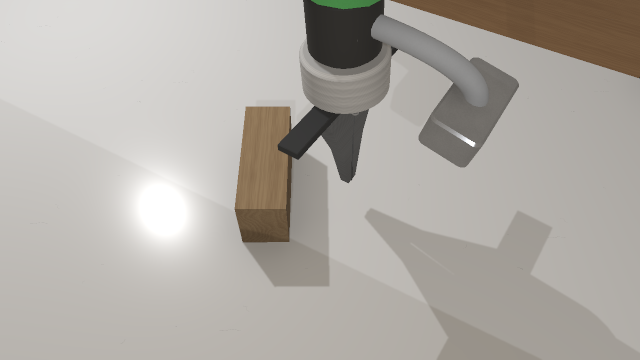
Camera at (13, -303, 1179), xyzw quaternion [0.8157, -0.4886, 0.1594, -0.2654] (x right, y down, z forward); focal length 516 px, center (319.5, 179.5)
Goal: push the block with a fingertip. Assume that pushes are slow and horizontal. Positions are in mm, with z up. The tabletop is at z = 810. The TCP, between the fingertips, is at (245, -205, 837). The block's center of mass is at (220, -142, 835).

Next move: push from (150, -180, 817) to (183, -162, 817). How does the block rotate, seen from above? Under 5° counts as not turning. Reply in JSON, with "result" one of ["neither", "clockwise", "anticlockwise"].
{"result": "neither"}
